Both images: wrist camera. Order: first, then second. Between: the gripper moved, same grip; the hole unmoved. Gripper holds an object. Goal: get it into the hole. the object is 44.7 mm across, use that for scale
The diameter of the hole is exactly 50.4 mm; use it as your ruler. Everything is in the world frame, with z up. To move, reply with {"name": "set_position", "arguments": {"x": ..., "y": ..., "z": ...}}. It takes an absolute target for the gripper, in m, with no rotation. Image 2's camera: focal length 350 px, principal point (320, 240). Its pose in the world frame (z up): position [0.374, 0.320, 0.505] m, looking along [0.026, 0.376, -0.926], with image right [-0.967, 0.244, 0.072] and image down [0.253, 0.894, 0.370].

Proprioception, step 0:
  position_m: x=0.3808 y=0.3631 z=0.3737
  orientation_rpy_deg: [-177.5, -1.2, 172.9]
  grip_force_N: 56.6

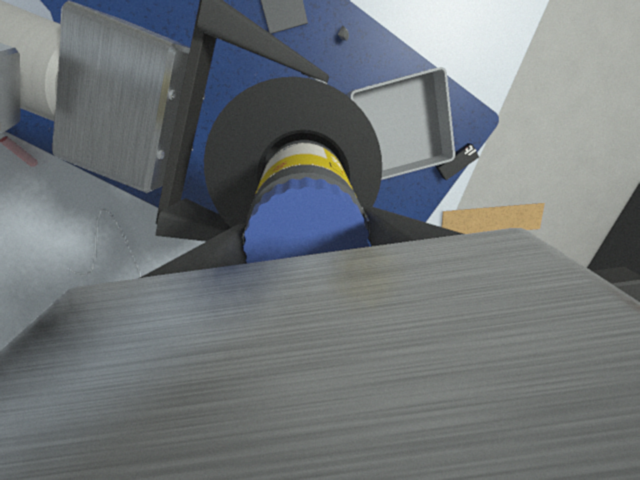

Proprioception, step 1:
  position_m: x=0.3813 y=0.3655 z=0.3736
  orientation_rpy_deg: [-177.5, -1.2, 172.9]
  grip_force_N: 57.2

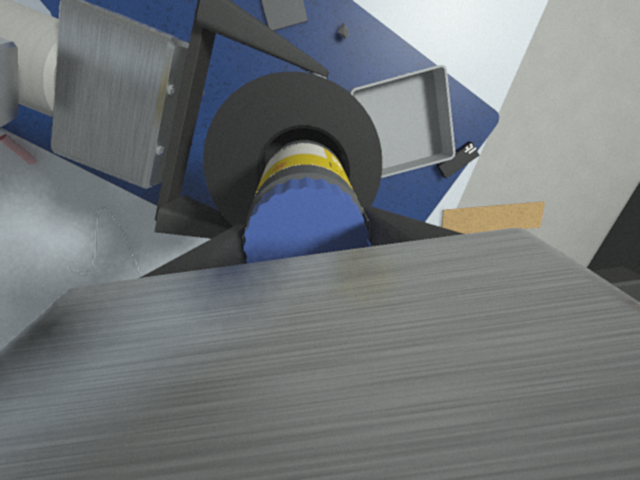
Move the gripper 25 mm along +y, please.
{"name": "set_position", "arguments": {"x": 0.3813, "y": 0.3905, "z": 0.3736}}
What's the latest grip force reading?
57.2 N
